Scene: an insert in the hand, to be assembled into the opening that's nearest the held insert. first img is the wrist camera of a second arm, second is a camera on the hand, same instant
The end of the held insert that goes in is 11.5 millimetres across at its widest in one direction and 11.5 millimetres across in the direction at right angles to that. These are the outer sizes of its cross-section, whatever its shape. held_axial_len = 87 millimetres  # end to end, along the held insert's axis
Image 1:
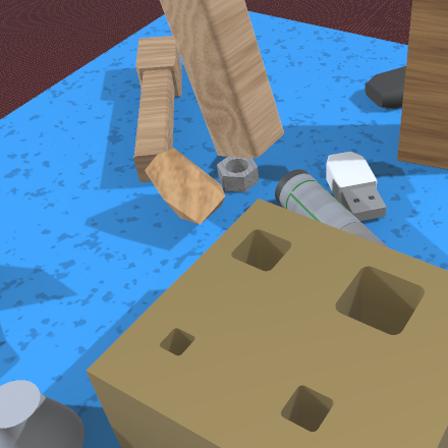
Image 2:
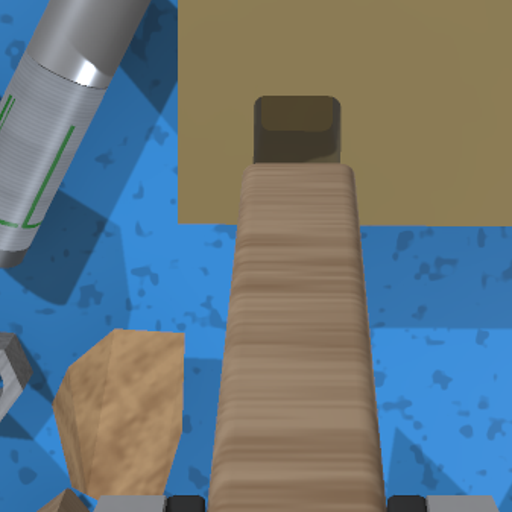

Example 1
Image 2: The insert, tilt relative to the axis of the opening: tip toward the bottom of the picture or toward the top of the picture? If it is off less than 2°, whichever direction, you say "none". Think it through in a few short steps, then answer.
Tip at x=298, y=212
30 mm back along its center line: x=297, y=435
If it were straight, that would be at x=299, y=338
The difference has a component of 103.7 px toward the bottom of the picture
At about 13.04 px/mm, that's 103.7 / 13.04 = 8.0 mm
Its tail end leans asin(8.0 / 30) = 15° that way, so its tip points toward the top of the picture
Answer: up
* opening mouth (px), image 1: x=261, y=249
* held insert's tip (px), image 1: x=250, y=143
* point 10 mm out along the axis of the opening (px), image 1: x=258, y=219
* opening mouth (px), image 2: x=297, y=139
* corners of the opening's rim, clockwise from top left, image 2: x=253, y=95, x=341, y=96, x=340, y=182, x=253, y=181
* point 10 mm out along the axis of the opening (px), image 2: x=297, y=157
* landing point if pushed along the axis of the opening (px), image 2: x=298, y=139
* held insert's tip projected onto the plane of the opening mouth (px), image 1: x=261, y=249
